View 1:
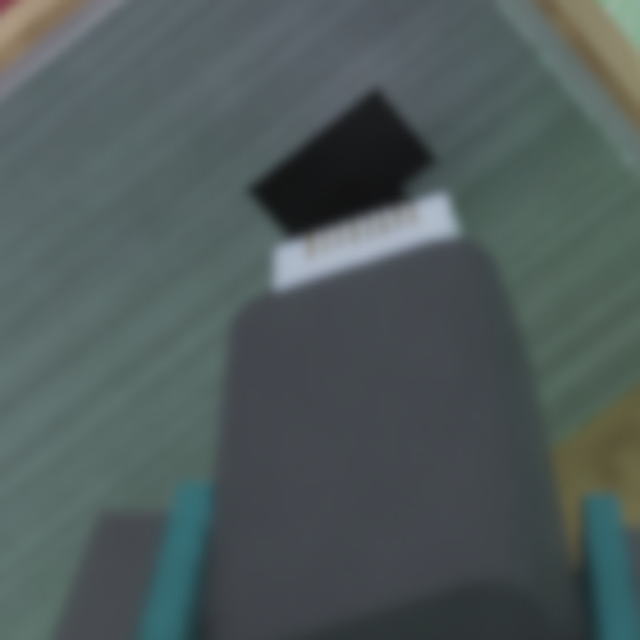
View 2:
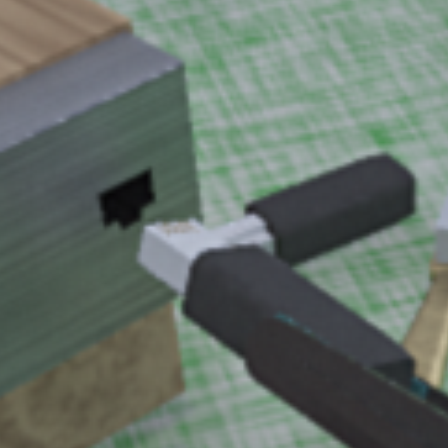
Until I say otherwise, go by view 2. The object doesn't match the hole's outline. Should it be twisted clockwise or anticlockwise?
anticlockwise
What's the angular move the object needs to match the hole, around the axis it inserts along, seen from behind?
20 degrees counterclockwise
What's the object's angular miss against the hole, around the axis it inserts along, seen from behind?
20 degrees clockwise
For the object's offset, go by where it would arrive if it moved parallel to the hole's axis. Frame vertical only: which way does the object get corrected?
Toward the top
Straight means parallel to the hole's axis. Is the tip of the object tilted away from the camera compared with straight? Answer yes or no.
no
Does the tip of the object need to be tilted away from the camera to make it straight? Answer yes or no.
yes
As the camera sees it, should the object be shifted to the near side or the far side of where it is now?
the near side
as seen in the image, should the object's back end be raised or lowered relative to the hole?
it should be raised.
